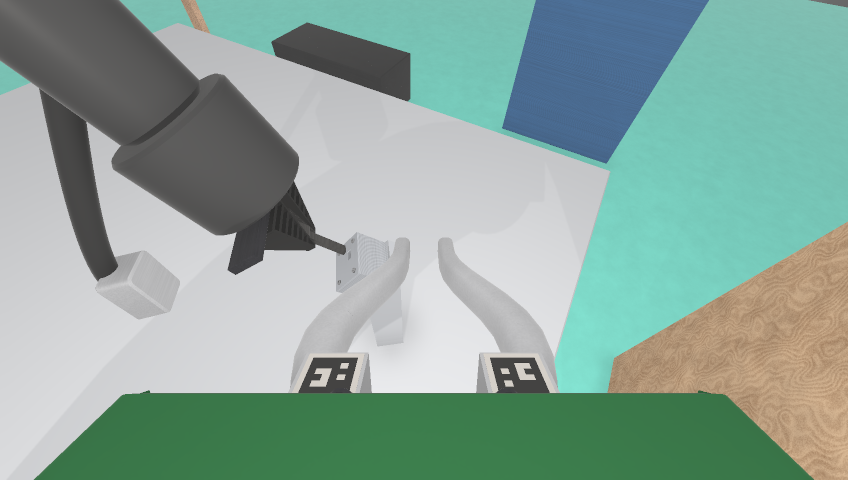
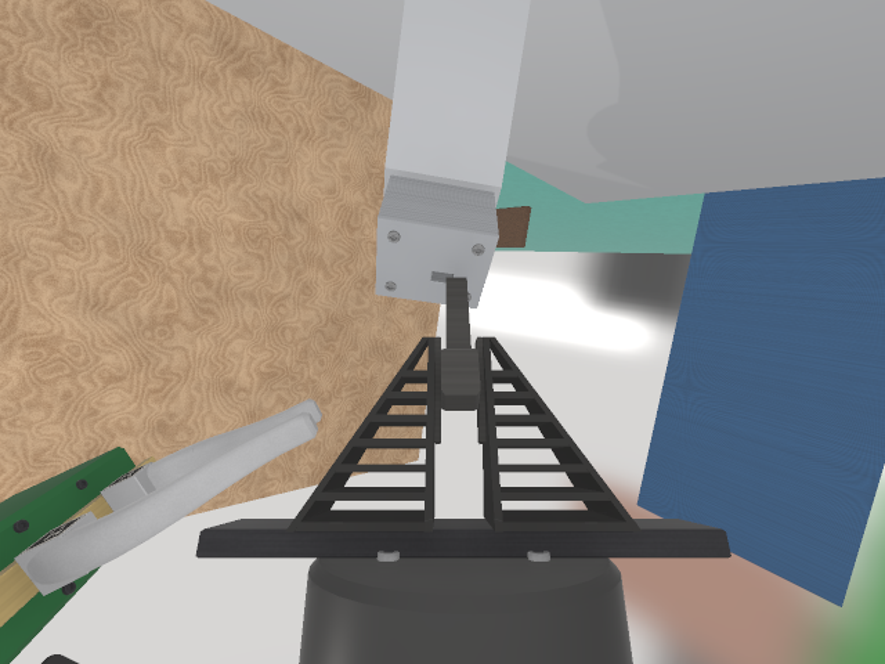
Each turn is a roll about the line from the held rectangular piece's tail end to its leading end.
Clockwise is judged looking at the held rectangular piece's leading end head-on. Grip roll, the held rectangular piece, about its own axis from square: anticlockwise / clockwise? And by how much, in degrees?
0°
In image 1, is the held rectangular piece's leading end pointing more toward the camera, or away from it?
away
